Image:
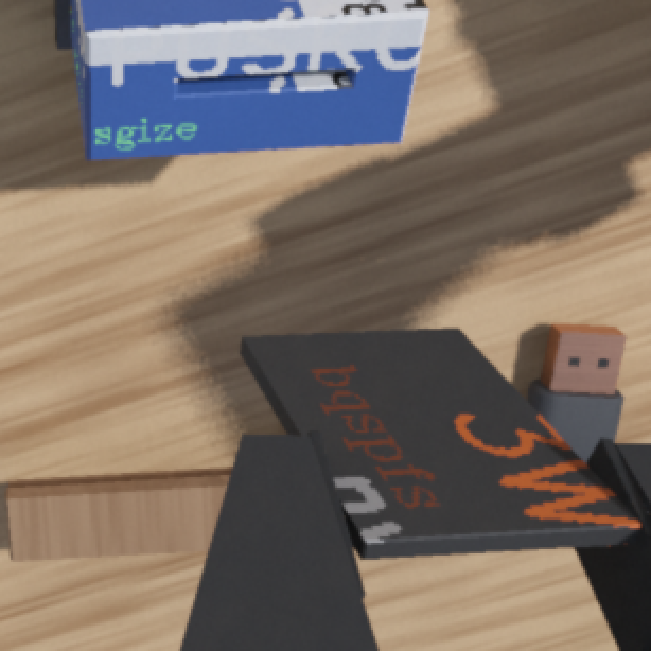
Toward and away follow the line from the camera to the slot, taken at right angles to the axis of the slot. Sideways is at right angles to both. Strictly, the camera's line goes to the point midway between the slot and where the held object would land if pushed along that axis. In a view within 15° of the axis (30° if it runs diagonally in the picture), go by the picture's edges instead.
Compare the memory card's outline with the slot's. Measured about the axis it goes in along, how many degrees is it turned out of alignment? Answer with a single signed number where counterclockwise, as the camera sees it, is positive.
-6 degrees
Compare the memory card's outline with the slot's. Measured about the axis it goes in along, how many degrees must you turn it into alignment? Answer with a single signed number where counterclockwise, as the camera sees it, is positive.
+6 degrees
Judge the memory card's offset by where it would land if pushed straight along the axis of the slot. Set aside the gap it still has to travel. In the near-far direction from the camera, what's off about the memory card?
It's too near the camera.
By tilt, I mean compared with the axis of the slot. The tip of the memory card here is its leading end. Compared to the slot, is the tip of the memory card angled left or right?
Left.
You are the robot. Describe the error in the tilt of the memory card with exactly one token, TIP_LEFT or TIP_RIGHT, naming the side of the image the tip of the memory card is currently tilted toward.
TIP_LEFT
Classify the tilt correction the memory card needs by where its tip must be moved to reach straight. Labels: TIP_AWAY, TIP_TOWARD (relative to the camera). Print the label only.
TIP_TOWARD
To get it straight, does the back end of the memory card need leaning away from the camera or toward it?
Away from the camera
